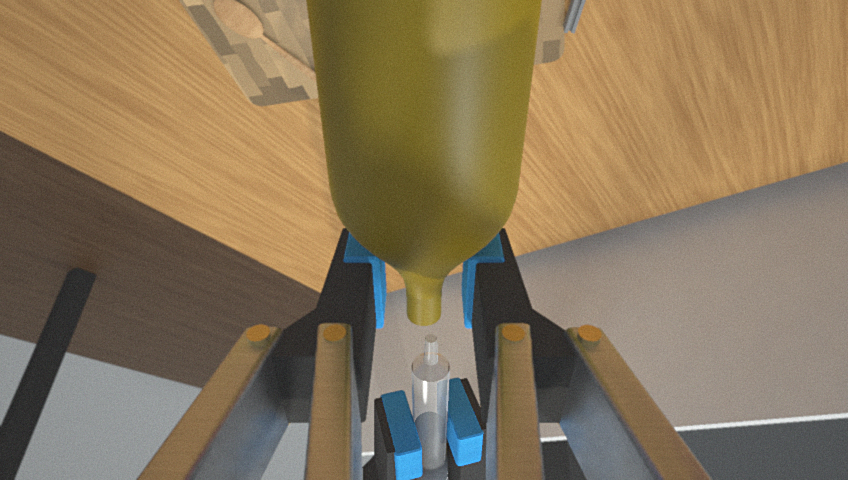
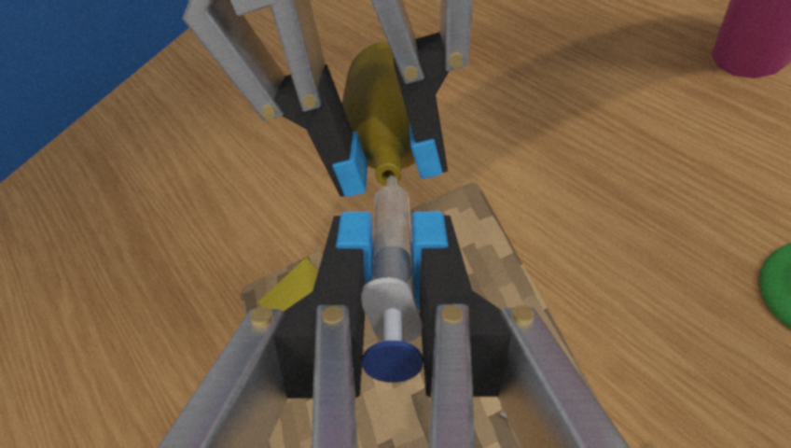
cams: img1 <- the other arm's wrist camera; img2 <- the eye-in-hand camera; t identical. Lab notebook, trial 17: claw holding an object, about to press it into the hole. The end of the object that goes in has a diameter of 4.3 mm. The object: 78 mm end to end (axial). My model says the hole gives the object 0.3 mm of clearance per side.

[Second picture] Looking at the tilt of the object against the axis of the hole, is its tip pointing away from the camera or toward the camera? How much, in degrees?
0°

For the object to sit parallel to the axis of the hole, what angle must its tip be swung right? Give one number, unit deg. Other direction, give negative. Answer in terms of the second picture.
0

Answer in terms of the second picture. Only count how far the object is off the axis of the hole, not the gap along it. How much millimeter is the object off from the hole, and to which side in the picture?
1 mm to the right

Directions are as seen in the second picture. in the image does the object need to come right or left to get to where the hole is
left

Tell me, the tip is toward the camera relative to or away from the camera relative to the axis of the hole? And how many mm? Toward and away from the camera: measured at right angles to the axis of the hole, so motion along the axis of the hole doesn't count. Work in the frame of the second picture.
Toward, 3 mm
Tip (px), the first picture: (431, 338)
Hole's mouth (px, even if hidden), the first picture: (423, 314)
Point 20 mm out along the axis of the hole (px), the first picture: (423, 361)
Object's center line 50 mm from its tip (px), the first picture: (429, 438)
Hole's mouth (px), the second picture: (388, 175)
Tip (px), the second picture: (392, 180)
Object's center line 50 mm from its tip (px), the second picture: (392, 278)
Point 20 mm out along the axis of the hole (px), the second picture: (388, 207)
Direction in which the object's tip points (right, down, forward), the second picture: [-0.01, -0.61, 0.79]
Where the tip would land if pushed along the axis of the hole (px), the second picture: (391, 169)
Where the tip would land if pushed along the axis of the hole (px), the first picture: (431, 320)
